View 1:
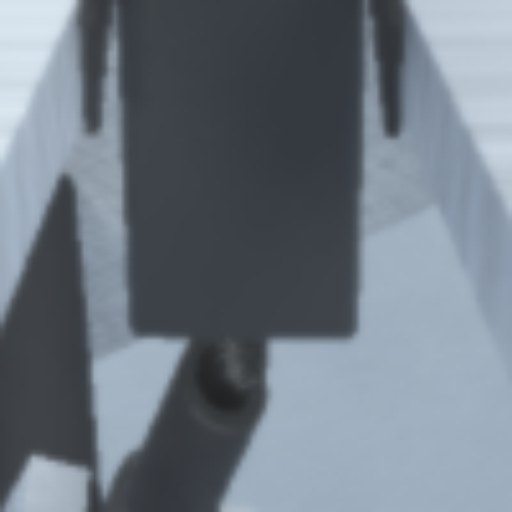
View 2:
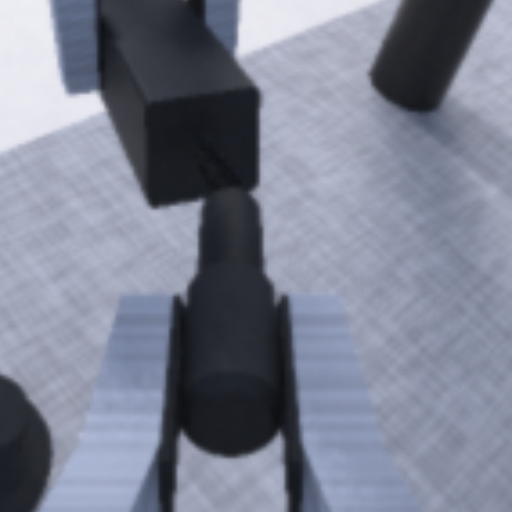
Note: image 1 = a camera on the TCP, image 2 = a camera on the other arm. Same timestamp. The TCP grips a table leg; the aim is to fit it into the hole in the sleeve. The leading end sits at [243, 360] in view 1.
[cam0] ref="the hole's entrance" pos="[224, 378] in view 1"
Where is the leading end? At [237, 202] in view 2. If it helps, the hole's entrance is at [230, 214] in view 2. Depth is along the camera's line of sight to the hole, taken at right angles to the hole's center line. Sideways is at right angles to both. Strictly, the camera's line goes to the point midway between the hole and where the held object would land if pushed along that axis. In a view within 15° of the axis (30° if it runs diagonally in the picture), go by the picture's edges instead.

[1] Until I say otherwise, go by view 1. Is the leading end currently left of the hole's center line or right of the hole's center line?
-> right

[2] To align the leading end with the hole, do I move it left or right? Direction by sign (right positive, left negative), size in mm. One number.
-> -1.1

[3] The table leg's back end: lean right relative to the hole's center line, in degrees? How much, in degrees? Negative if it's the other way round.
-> -16.6

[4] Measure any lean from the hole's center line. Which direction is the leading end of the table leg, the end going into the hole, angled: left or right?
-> right

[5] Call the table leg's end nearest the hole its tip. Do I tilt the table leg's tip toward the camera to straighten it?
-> Yes.

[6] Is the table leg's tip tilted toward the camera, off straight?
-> No.

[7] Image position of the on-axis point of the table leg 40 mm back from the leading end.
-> [241, 85]

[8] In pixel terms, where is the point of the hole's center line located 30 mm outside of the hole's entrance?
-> [309, 188]

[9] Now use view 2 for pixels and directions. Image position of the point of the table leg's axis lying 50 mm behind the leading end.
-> [165, 84]

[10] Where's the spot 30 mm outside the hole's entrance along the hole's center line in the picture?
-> [230, 130]

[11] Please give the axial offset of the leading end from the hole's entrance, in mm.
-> 3.5 mm

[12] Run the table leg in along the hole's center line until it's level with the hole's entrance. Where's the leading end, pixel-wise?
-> [237, 213]

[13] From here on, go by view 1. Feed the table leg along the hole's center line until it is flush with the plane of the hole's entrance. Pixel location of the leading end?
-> [233, 381]
